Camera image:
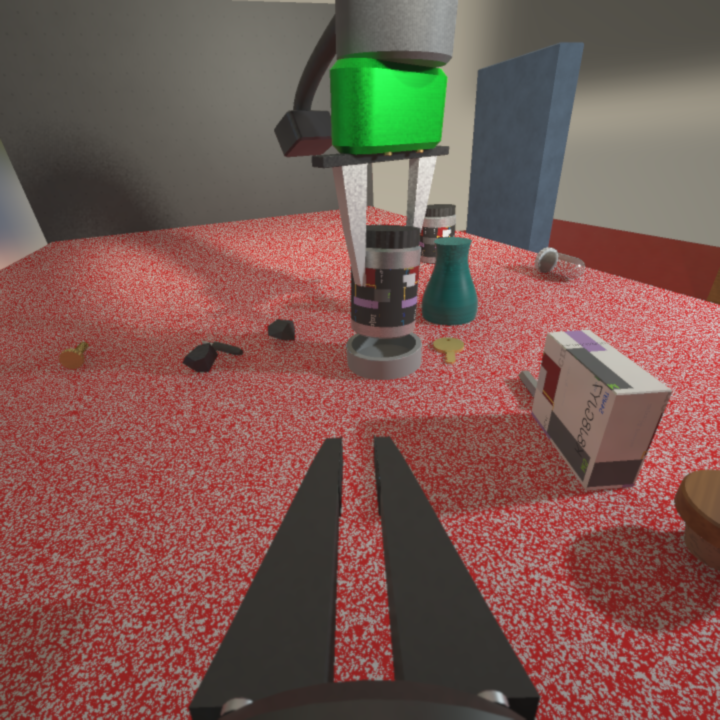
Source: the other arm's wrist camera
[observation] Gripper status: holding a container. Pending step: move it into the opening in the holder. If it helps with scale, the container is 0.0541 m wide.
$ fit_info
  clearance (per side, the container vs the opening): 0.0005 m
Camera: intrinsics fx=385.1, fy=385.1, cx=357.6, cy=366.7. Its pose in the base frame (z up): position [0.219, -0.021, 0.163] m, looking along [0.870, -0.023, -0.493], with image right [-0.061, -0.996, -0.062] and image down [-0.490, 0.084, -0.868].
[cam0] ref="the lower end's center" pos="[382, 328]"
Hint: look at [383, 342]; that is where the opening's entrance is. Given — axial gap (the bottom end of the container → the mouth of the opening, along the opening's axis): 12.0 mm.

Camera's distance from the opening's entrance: 33.1 cm
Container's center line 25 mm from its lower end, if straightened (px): [381, 300]
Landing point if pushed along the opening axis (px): [382, 341]
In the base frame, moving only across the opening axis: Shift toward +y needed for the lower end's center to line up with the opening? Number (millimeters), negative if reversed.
-0.3
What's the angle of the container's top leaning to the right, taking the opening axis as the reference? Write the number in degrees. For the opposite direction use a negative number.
4
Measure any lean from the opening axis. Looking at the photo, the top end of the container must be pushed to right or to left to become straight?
left
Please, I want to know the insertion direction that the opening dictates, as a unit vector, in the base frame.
[0.00, 0.00, -1.00]
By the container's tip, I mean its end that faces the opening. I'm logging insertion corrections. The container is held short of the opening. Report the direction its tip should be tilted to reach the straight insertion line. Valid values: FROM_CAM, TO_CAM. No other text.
FROM_CAM
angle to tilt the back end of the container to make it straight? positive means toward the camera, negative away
+5°
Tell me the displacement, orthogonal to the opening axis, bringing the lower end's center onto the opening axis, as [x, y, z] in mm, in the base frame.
[-2.6, -0.3, 0.0]
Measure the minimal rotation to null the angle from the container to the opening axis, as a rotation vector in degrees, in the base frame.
[-4, -4, 0]
